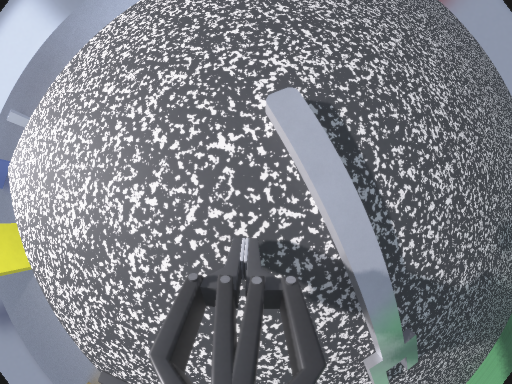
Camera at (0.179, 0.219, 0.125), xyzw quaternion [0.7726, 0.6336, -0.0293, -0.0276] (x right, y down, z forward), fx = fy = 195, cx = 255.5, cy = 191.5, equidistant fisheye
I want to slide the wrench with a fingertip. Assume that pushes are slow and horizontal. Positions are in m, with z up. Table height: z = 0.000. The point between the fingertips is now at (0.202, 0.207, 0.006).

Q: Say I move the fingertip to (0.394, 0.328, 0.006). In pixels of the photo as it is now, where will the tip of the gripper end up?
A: (394, 375)

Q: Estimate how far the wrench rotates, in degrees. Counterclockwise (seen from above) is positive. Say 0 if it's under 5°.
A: 13
